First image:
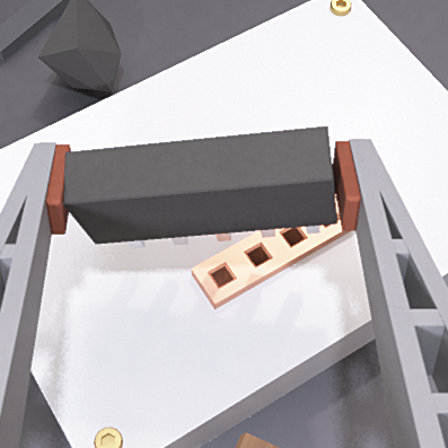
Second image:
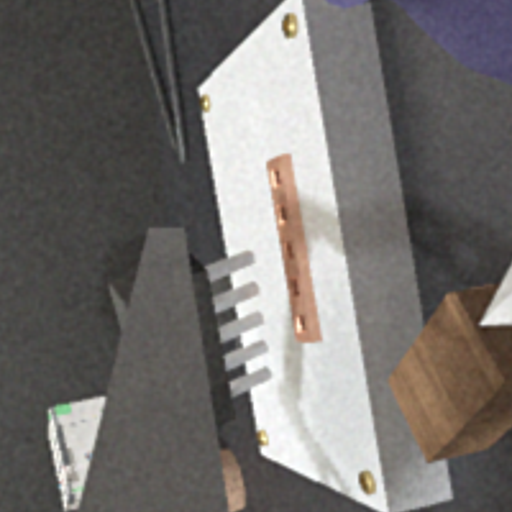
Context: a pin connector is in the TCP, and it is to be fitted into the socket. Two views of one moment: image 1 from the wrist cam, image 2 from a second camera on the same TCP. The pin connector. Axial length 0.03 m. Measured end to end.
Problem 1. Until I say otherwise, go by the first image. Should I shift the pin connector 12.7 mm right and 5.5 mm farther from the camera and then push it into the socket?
No. Swing the pin connector's rear end 9° right and 8° farther from the camera, pivoting on its leading end. Twist it 31° counterclockwise, as seen from its rear end. Then make that move, and guide it straight in.

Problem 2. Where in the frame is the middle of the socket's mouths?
(293, 234)

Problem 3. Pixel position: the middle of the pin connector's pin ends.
(224, 234)

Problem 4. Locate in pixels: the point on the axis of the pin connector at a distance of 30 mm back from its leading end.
(194, 164)

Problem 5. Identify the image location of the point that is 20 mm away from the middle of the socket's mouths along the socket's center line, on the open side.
(303, 179)

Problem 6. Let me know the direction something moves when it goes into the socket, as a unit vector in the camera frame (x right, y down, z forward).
[0.00, 0.53, 0.85]

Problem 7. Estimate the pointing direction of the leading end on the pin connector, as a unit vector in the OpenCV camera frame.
[0.17, 0.41, 0.89]

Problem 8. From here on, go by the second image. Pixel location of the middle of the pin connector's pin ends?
(261, 317)

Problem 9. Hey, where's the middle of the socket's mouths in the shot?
(288, 250)

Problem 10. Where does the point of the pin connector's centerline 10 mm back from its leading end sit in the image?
(221, 334)

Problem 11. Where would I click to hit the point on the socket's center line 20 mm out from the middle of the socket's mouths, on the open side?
(200, 266)

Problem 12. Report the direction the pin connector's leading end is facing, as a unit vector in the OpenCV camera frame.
[0.90, -0.38, 0.21]

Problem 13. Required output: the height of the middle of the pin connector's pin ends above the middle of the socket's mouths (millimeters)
7.2 mm

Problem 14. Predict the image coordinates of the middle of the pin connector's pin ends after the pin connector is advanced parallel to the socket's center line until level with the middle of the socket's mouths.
(291, 311)

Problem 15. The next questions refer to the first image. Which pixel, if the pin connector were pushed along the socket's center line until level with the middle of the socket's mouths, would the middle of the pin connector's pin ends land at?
(223, 252)
